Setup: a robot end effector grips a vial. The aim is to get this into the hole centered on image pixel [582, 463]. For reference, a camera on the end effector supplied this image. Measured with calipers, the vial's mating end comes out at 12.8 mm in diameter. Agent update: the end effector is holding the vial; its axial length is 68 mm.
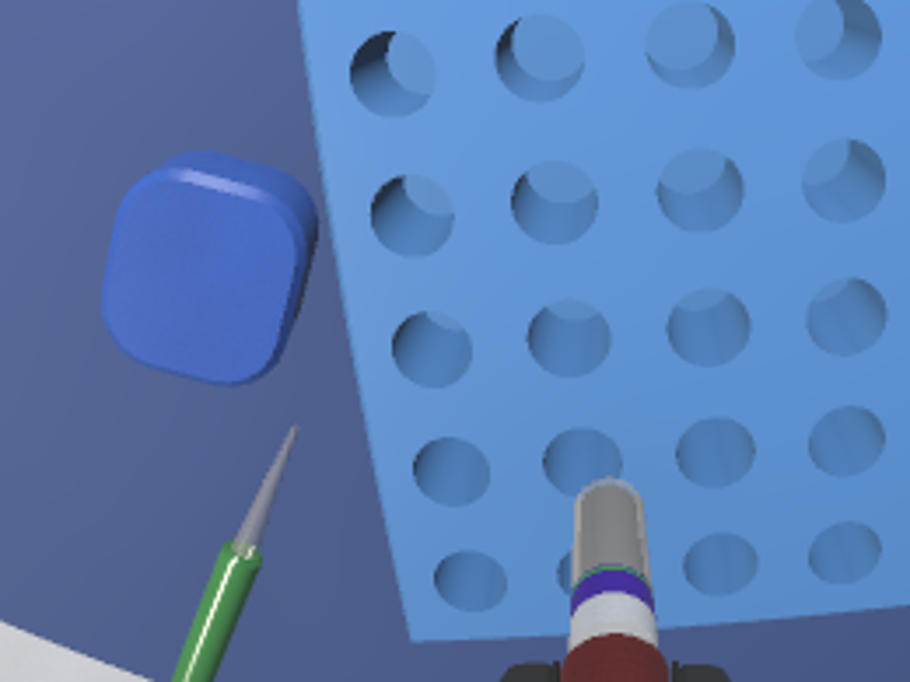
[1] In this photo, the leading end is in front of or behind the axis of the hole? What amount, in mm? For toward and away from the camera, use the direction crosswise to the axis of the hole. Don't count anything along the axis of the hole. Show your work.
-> Leading end at (609, 507), hole at (582, 463)
Gap along the axis ≈ 1.8 mm
Pushed straight in, it lands at (609, 502)
Its miss has a component of 37.9 px away from the viewer
Scale that way ≈ 4.76 px/mm
Offset = 37.9 / 4.76 = 8.0 mm
So: 8.0 mm behind
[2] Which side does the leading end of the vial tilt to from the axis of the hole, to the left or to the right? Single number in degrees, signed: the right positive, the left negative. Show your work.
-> Leading end at (609, 507)
50 mm back along its center line: (614, 658)
If it were straight, that would be at (607, 677)
The difference has a component of 6.2 px to the right
At about 7.0 px/mm, that's 6.2 / 7.0 = 0.9 mm
Its tail end leans asin(0.9 / 50) = 1° that way, so its leading end points to the left
So: -1
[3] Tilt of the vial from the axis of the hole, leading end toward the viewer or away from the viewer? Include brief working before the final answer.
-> If it were straight, the vial would be seen about 30° from end-on
It's seen about 26° from end-on
Its tail end leans 30 - 26 = 4° toward the viewer, so its leading end points away from the viewer
So: Away
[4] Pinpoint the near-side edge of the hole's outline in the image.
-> (583, 427)
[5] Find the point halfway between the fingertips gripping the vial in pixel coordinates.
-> (616, 678)
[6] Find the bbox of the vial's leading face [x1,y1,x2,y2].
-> [577, 479, 640, 534]
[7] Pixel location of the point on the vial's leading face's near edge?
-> (610, 479)
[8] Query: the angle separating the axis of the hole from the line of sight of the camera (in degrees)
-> 27
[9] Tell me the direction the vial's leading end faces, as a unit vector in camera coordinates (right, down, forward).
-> [-0.01, -0.30, 0.95]
